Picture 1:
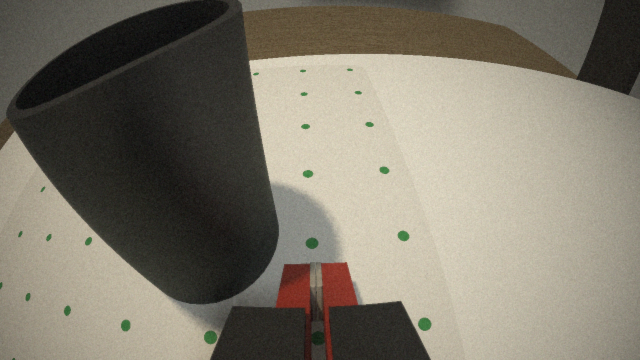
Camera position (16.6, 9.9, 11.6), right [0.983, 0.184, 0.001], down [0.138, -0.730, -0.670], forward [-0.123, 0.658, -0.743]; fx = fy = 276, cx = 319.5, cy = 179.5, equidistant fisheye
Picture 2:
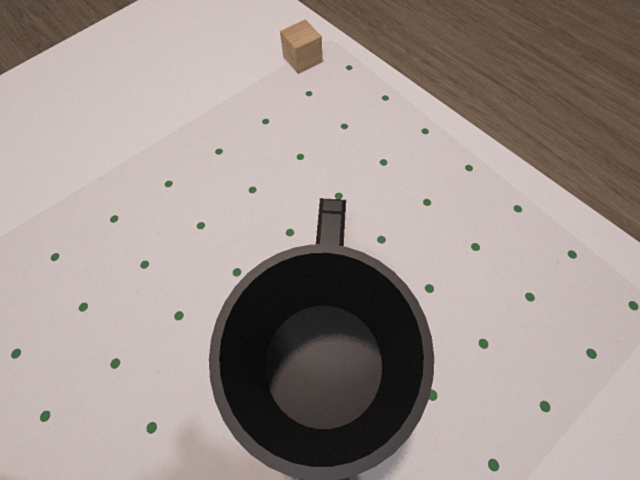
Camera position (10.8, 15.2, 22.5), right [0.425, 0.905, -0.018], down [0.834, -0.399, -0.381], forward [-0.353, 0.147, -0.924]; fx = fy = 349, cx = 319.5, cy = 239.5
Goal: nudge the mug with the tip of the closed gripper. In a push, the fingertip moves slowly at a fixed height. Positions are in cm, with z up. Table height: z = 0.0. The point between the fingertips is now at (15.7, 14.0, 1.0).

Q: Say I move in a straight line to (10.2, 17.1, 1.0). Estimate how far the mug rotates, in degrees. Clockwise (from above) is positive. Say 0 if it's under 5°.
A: -22
